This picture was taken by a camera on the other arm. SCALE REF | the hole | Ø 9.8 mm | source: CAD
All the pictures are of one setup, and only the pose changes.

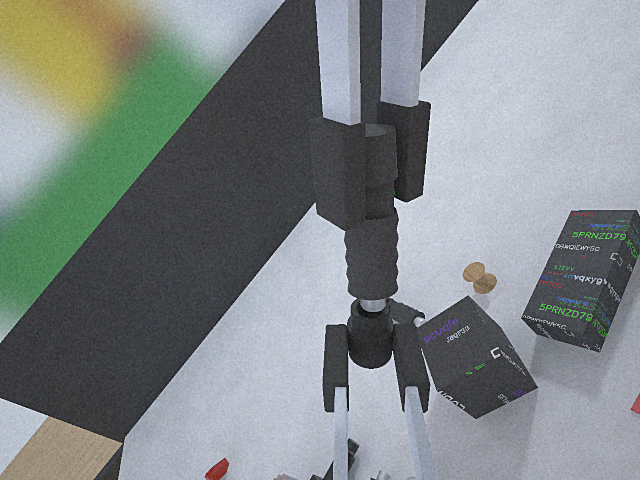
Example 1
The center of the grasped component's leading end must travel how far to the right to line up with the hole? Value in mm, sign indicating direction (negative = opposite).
-1
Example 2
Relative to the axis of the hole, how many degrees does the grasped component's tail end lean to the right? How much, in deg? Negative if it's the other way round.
-2
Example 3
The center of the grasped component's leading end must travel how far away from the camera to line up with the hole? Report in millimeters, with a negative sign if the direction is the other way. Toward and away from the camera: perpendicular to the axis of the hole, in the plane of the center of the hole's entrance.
1
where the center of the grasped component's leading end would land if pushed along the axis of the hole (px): (373, 310)
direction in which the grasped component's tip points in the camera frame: [0.09, 0.87, 0.48]
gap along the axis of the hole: 3 mm

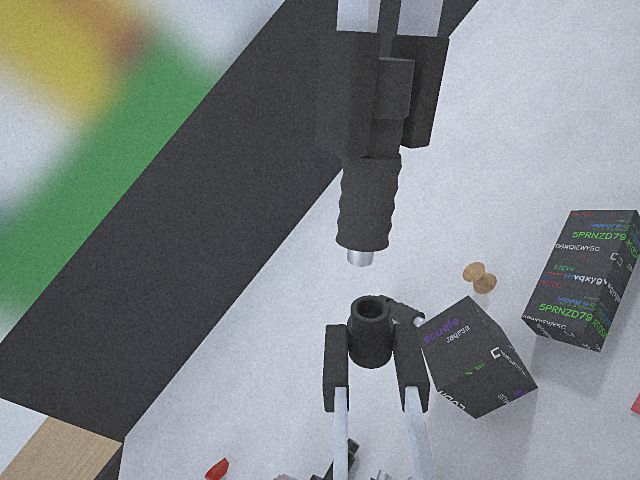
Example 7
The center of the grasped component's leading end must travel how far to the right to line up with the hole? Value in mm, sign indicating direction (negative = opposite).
4
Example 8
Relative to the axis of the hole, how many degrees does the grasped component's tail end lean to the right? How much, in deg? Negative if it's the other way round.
7
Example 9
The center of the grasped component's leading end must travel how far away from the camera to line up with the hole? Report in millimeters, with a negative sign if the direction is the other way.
-1
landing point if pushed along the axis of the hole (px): (360, 305)
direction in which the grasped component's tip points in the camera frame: [-0.05, 0.87, 0.49]
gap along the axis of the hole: 21 mm

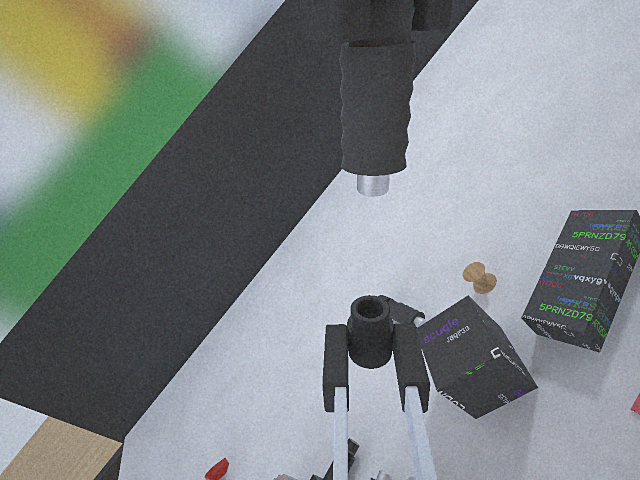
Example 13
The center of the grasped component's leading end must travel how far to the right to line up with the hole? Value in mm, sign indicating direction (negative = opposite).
-1
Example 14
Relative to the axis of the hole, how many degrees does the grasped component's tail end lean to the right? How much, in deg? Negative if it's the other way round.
1
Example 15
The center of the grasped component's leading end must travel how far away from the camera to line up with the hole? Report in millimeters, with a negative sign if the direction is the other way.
4
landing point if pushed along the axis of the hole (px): (371, 316)
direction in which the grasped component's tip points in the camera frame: [0.05, 0.83, 0.55]
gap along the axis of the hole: 51 mm
